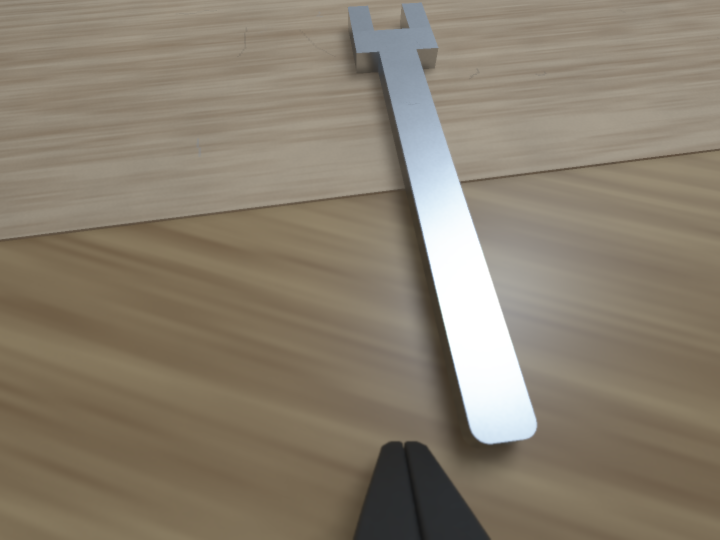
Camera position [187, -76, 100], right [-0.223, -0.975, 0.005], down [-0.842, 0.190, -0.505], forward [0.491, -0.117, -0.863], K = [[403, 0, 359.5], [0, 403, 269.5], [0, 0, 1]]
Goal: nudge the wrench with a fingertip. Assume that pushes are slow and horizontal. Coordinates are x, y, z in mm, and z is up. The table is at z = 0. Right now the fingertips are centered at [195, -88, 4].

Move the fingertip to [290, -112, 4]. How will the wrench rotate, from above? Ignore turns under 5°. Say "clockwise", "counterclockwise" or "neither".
neither

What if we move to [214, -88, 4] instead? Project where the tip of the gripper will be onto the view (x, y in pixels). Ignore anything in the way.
[382, 364]
